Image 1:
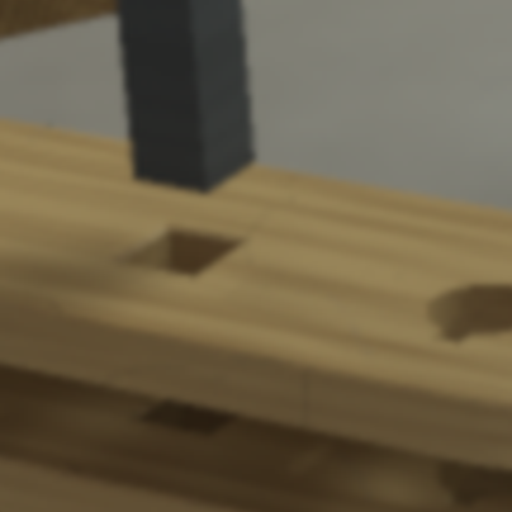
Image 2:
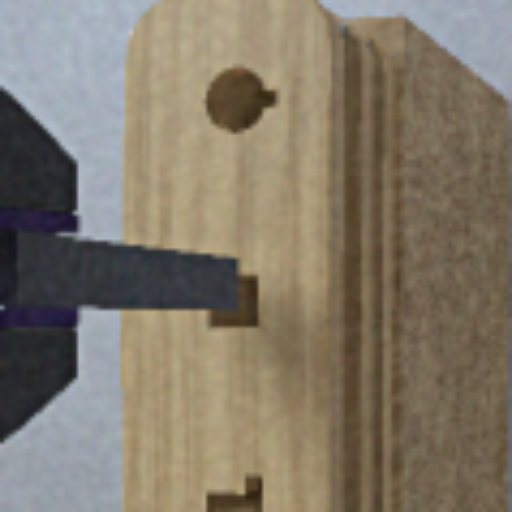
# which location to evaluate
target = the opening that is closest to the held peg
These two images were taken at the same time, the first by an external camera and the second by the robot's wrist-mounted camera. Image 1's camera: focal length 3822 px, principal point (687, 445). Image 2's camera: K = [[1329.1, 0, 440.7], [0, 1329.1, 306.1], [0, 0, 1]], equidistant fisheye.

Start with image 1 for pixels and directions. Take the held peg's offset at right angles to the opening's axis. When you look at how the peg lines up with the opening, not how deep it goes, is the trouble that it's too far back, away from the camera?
No

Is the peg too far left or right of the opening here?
right
